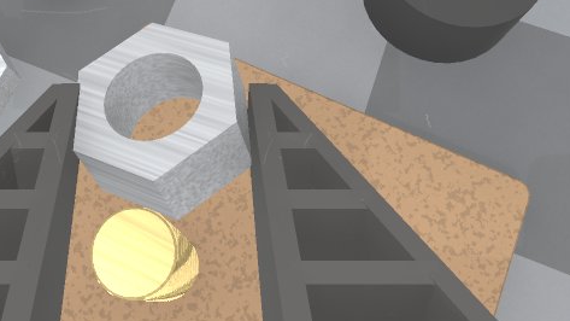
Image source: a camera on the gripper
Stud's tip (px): [133, 252]
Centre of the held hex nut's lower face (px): [175, 138]
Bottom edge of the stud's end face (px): [132, 297]
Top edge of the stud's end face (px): [134, 209]
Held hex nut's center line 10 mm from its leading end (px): [159, 107]
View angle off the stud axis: 9°
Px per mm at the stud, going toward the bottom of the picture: 6.1

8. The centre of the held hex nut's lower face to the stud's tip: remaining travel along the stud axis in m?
Hard to tell from nearly end-on: roughly 0.0020 to 0.0170 m. A side view would settle it.
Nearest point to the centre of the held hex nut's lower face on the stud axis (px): [123, 248]
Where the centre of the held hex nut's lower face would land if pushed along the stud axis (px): [181, 150]

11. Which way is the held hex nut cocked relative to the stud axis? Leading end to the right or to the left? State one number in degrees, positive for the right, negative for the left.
+10

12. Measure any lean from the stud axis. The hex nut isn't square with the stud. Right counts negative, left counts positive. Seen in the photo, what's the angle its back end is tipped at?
10°

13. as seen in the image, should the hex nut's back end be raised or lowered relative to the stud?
it should be lowered.

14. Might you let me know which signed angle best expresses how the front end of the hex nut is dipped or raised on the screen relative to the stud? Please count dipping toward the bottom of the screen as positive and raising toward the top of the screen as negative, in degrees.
+19°

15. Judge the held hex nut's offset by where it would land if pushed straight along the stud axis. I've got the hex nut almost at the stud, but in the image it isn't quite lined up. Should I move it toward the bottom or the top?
bottom

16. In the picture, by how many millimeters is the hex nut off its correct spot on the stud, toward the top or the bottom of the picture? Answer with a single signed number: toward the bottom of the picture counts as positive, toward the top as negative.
-17.5 mm
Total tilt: 21°
